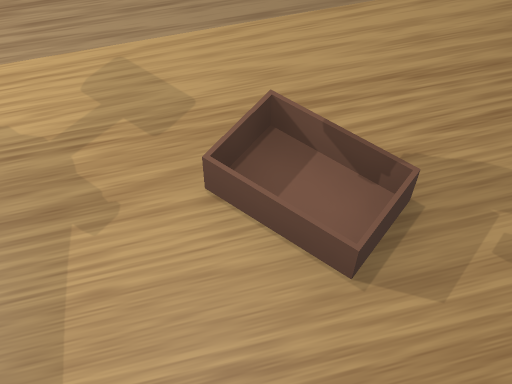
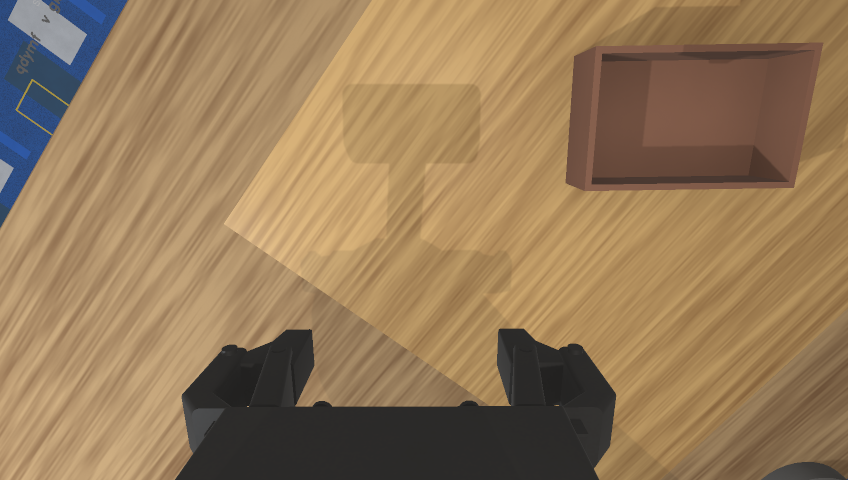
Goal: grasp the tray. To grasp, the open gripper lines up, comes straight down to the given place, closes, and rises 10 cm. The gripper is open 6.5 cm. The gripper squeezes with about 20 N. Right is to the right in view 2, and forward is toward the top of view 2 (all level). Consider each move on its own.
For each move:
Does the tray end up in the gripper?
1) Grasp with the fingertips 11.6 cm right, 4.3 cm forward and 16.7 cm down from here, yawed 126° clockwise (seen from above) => Yes.
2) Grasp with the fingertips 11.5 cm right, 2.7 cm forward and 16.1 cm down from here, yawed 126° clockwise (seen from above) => Yes.
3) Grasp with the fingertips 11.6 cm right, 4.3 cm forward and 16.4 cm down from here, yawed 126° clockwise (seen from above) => Yes.
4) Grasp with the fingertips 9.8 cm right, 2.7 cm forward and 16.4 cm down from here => No.
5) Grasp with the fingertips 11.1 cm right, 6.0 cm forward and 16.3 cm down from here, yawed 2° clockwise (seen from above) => Yes.
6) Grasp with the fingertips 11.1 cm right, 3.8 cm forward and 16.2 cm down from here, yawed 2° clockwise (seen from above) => No.
